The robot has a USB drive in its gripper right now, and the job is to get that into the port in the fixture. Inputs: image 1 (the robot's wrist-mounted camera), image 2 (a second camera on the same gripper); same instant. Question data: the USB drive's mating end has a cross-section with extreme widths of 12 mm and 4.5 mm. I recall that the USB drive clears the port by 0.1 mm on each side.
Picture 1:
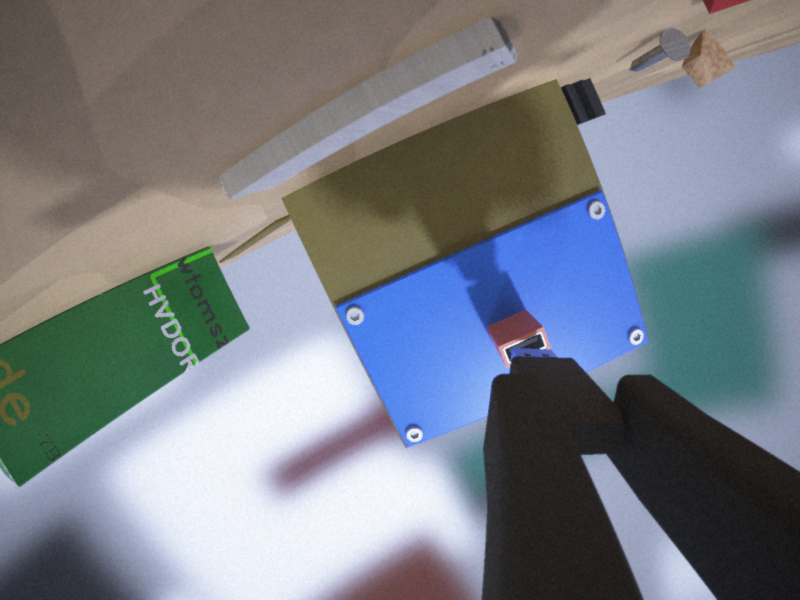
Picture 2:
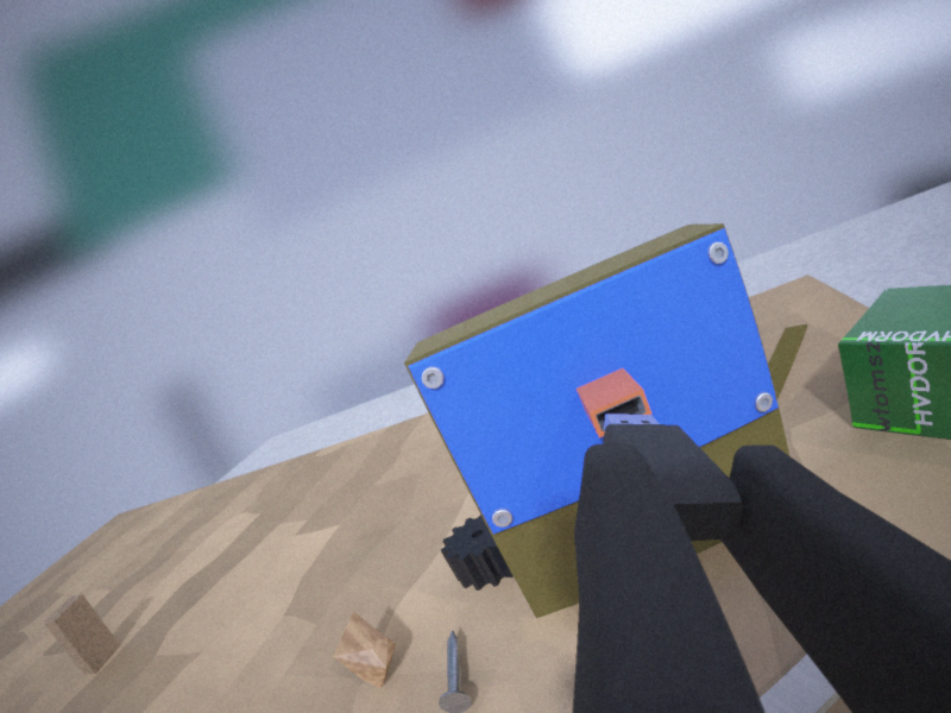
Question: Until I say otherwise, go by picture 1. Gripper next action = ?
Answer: Twist the USB drive 27° anticlockwise, as seen from its rear end. Then push it straight in.
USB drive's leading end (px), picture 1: [530, 355]
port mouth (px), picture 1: [525, 347]
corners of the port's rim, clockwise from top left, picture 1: [504, 349], [540, 333], [545, 346], [509, 362]
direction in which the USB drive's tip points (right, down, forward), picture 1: [0.03, -0.22, 0.97]
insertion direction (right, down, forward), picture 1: [0.02, -0.22, 0.97]
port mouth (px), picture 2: [621, 413]
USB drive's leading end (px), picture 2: [627, 422]
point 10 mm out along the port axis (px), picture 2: [630, 427]
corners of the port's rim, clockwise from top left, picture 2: [596, 415], [639, 396], [645, 411], [602, 430]
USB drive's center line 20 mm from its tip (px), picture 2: [651, 455]
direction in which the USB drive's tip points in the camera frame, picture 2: [0.01, -0.22, 0.97]
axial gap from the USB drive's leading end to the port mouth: 7.2 mm
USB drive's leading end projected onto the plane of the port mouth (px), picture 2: [621, 413]
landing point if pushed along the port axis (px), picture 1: [525, 347]
